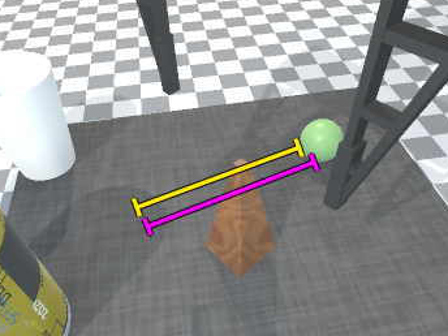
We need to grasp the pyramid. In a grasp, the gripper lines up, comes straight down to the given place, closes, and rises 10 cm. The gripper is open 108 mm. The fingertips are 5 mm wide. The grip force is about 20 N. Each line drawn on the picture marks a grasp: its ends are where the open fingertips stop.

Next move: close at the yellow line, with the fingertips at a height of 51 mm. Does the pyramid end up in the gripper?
No
